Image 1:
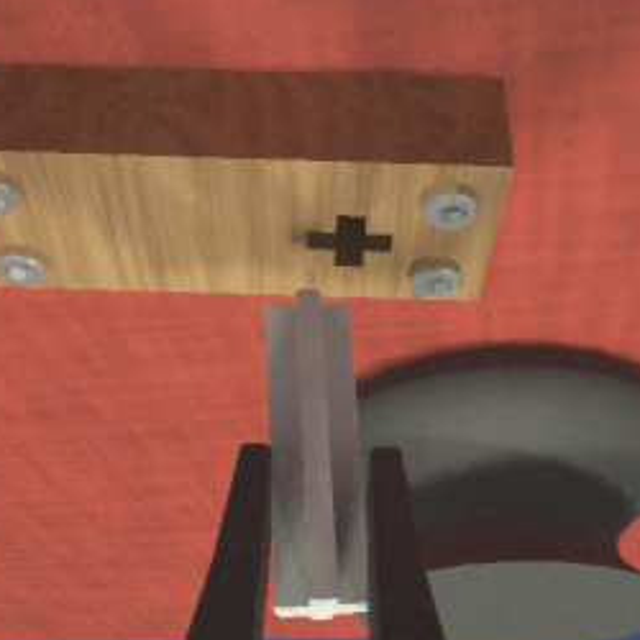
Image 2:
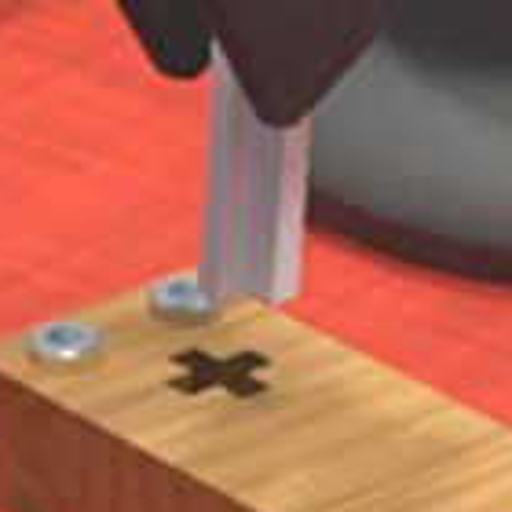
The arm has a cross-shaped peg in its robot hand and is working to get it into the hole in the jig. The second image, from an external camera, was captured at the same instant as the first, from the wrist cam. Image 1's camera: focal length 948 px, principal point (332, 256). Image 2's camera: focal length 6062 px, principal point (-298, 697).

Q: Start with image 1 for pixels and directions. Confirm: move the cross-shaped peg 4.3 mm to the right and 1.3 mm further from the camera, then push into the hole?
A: Not yet. Swing the cross-shaped peg's tail end 4.7° to the left and 7.4° nearer to the camera, pivoting on its leading end. Then make that move, and guide it straight in.
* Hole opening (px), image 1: (350, 242)
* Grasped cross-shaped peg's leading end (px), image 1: (306, 305)
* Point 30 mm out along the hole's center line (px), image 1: (347, 510)
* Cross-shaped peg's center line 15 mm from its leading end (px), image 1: (314, 450)
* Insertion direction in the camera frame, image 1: [0.02, -0.81, 0.59]
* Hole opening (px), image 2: (218, 372)
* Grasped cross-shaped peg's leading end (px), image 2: (247, 291)
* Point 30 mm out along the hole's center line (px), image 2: (228, 21)
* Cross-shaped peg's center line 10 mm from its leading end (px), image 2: (255, 167)
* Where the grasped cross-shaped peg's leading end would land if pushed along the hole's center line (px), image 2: (244, 397)
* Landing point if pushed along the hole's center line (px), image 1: (309, 233)
